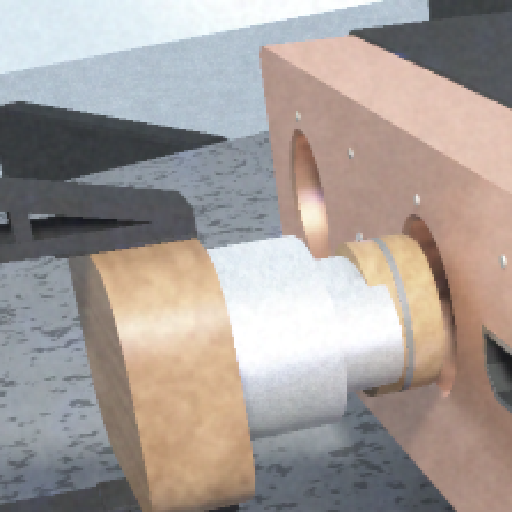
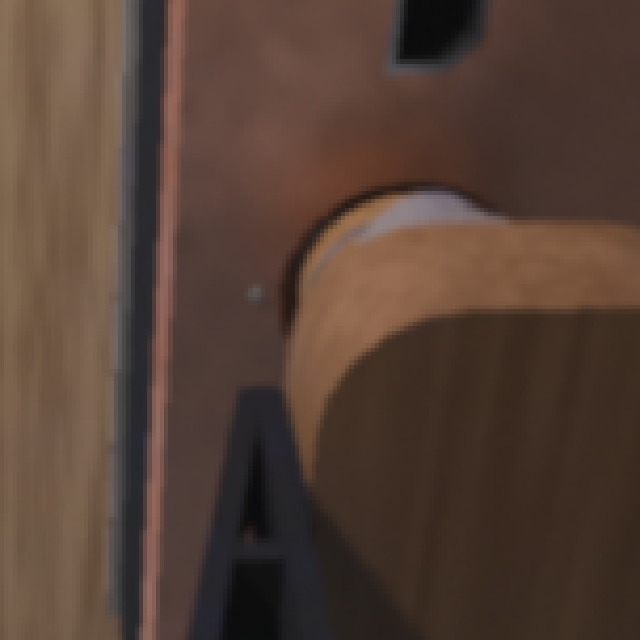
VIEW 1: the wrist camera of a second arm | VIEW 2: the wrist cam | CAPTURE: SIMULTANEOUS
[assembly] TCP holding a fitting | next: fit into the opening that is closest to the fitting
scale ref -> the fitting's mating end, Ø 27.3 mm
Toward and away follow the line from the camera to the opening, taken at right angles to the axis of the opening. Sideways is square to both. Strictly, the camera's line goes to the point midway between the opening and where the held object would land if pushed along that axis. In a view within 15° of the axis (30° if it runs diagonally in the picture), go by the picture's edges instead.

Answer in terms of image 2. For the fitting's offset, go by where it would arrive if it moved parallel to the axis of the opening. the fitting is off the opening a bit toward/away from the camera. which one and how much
toward, 3 mm

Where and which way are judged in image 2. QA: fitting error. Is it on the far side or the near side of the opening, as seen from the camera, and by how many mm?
Near side, 3 mm
